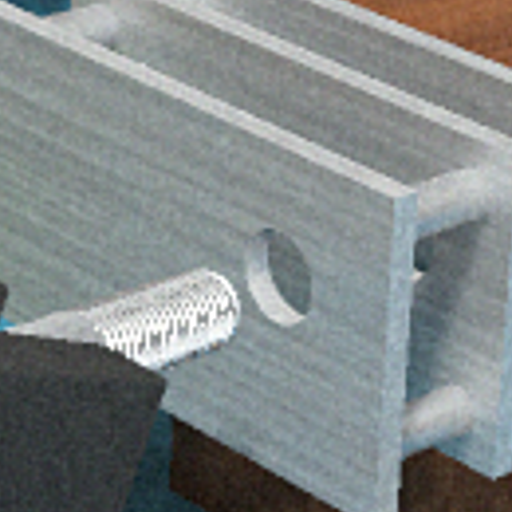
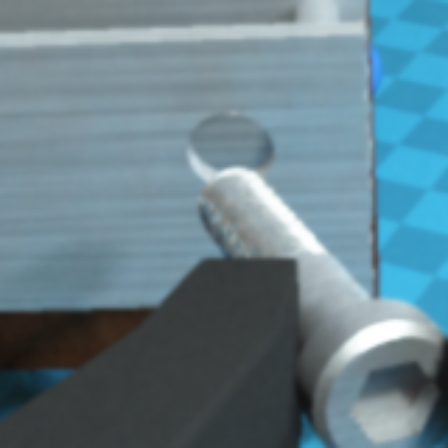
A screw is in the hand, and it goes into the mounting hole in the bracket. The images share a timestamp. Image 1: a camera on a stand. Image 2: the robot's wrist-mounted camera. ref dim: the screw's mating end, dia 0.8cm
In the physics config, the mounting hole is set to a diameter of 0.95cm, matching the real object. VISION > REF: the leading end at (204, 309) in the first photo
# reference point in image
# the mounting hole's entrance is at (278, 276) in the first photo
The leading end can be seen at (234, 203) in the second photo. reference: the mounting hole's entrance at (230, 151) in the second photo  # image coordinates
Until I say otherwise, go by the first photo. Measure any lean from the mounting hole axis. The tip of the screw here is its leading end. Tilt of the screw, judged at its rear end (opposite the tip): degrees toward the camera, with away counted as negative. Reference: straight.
24°
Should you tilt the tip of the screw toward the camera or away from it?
toward
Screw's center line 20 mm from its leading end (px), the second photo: (290, 272)
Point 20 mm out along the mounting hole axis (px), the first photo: (115, 332)
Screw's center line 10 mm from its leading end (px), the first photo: (152, 327)
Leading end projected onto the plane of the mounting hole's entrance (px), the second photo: (241, 151)
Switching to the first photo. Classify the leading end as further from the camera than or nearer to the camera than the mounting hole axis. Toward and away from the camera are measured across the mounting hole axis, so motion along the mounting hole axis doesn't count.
Nearer
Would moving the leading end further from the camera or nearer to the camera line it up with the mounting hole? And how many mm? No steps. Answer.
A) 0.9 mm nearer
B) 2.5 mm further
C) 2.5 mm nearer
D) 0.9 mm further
D
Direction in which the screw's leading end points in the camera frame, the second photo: [-0.33, -0.41, 0.85]
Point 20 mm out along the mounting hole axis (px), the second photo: (215, 258)
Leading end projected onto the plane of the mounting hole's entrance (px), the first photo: (286, 281)
